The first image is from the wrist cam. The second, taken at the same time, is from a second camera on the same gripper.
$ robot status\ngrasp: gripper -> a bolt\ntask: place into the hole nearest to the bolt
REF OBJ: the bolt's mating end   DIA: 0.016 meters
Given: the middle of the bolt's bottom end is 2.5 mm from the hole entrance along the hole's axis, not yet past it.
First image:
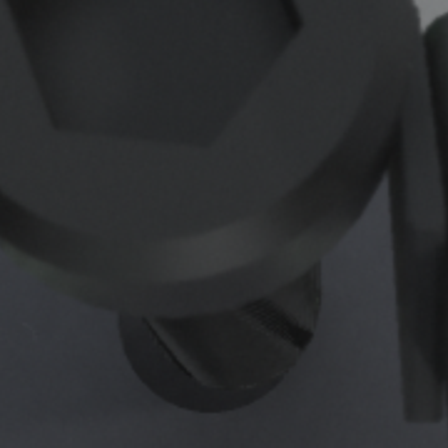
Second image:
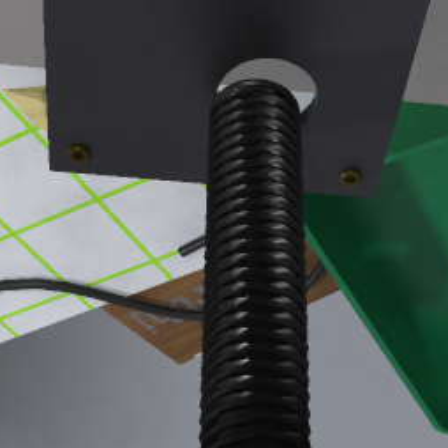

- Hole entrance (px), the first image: (212, 312)
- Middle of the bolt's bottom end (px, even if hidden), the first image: (234, 300)
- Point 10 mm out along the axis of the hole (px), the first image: (207, 297)
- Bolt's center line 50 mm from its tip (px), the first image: (205, 196)
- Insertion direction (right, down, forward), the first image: [0.00, 0.39, 0.92]
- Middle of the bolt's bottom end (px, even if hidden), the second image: (255, 112)
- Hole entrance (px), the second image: (267, 98)
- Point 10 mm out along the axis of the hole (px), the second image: (267, 140)
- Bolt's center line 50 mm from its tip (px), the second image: (255, 348)
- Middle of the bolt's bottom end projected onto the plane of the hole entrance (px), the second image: (255, 102)
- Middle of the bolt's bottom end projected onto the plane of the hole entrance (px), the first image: (235, 304)
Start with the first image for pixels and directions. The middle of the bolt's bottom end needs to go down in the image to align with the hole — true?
Yes
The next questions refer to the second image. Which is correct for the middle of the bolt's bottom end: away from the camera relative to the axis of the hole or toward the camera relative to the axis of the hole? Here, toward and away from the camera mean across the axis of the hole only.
Away
